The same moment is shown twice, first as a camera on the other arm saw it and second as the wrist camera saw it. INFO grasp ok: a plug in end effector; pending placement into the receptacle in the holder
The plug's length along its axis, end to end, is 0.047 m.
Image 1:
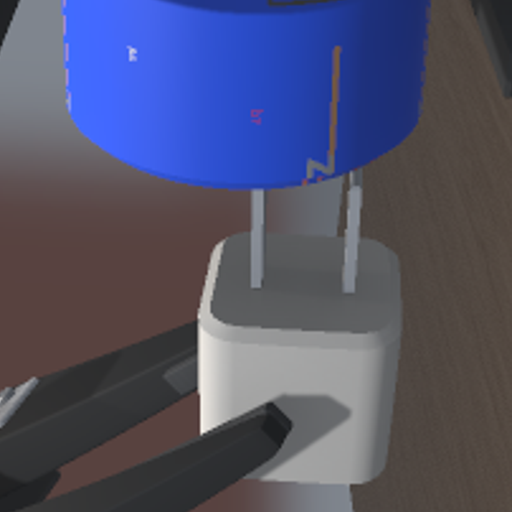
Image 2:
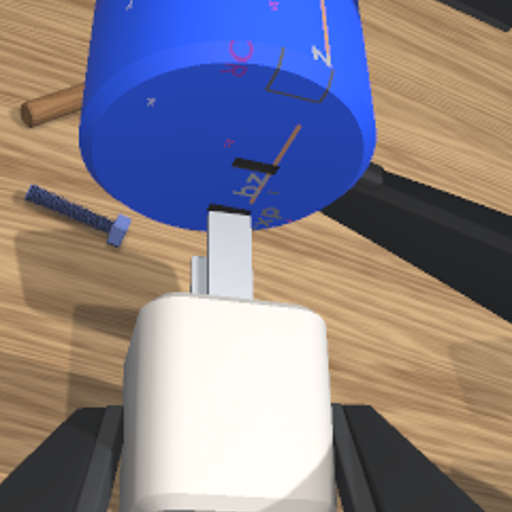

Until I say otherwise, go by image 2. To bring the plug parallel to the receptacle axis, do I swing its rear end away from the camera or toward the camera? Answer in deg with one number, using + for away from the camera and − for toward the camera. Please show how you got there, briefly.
If it were straight, the plug would be seen about 56° from end-on
It's seen about 56° from end-on
Its rear end leans 56 - 56 = 0°
Answer: 0

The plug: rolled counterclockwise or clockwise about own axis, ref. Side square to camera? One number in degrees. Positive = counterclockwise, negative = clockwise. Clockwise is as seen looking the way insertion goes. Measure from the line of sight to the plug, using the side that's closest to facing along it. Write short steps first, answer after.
Across its tip, its midline runs from (199, 234) to (239, 239)
Square to the camera, that would run from (199, 237) to (239, 237)
So it's rolled about 13° clockwise
Answer: -13

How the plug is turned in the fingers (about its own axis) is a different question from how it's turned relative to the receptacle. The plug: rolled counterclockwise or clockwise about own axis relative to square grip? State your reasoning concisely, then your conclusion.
Across its tip, its midline runs from (199, 234) to (239, 239)
Square in the fingers, that would run from (199, 237) to (239, 237)
So it's rolled about 13° clockwise
Answer: Clockwise

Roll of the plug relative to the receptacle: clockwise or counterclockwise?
Counterclockwise

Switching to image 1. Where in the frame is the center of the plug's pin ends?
(308, 172)

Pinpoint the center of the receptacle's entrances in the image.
(300, 124)

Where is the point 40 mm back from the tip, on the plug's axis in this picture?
(297, 395)

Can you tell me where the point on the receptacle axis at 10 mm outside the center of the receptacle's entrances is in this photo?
(297, 192)

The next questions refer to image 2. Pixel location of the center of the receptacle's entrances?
(241, 189)

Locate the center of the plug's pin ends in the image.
(219, 237)

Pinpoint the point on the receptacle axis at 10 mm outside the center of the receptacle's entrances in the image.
(242, 241)

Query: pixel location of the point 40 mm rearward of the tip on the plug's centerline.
(221, 485)

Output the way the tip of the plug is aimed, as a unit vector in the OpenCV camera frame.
[-0.03, -0.92, 0.39]

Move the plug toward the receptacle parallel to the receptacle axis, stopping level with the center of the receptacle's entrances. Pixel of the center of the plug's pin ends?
(219, 191)

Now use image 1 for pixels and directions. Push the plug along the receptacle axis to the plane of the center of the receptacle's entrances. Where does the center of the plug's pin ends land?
(310, 112)

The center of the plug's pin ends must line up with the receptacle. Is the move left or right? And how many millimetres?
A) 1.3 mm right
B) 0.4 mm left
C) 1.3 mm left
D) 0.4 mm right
C

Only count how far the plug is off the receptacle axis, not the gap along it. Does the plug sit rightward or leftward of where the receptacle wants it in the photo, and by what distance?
Rightward, 1.3 mm
